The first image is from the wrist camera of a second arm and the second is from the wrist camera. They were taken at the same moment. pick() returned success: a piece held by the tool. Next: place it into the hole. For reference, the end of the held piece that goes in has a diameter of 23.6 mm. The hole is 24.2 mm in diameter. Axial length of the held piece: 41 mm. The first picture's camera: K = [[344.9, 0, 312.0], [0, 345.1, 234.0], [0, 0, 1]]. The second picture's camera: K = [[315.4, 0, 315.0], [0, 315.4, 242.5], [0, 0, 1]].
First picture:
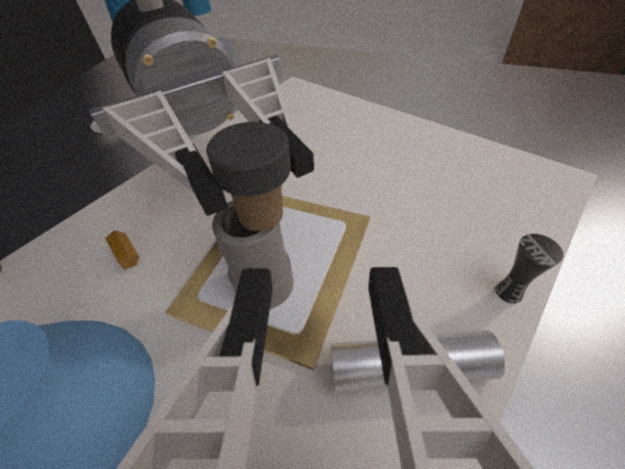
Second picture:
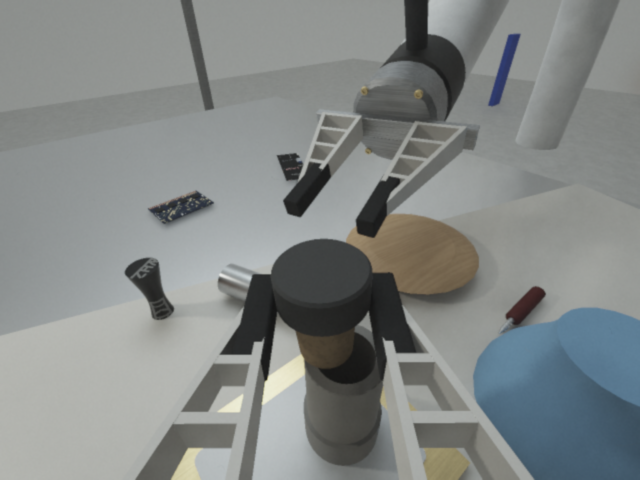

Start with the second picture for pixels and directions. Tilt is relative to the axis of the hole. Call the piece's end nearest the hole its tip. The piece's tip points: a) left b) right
b
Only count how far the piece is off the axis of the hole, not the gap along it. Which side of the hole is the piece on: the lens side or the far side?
the far side
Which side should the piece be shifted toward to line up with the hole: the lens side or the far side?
the lens side
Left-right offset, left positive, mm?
8 mm
